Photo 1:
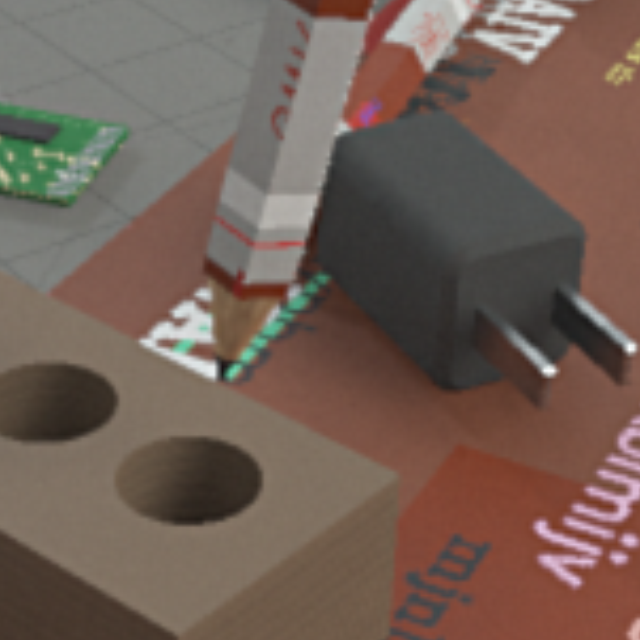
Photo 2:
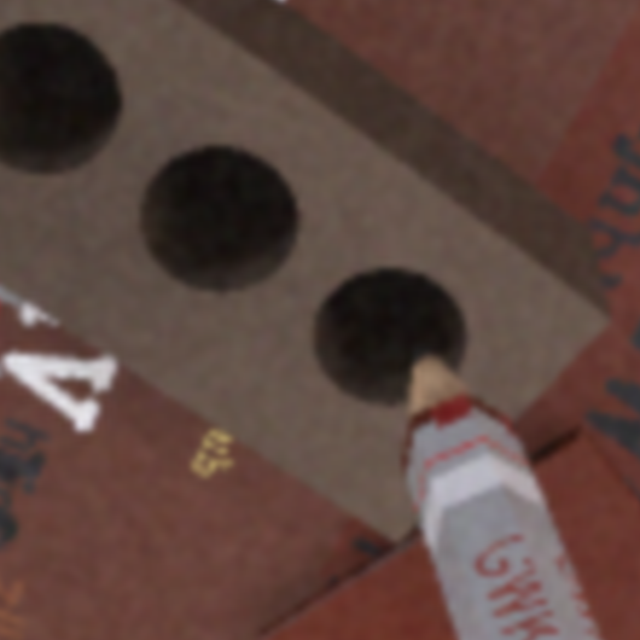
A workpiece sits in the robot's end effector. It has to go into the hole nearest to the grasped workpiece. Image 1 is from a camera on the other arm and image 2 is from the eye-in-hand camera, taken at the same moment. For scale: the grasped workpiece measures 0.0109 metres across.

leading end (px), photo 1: (221, 375)

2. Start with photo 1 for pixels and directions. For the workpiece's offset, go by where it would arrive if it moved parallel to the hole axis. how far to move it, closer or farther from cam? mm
closer, 4.2 mm
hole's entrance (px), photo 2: (389, 338)
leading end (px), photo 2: (421, 350)
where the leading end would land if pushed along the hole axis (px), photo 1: (220, 457)
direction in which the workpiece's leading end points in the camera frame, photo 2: [-0.24, -0.69, 0.68]

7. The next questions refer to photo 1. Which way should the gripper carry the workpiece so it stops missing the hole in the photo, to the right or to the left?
It should carry it to the left.

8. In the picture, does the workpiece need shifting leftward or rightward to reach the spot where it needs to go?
It needs shifting leftward.
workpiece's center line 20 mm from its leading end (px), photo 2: (466, 470)

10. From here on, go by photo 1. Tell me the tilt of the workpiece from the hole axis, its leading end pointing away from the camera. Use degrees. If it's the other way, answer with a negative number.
+7.4

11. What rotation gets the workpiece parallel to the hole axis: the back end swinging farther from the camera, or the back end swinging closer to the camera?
farther
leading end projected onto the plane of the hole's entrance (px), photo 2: (420, 301)

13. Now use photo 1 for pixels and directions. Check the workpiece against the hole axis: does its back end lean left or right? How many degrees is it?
11.1 degrees right
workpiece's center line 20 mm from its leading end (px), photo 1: (259, 235)
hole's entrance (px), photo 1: (189, 479)
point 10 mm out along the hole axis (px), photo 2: (388, 382)
